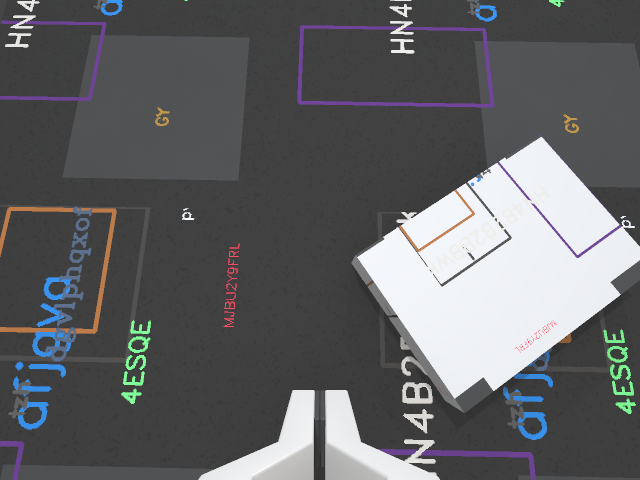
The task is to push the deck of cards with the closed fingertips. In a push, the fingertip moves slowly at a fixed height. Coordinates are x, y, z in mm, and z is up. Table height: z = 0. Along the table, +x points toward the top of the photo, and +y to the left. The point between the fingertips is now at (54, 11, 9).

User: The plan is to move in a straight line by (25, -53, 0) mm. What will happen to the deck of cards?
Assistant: It slides, and turns counterclockwise by about 15° (seen from above).
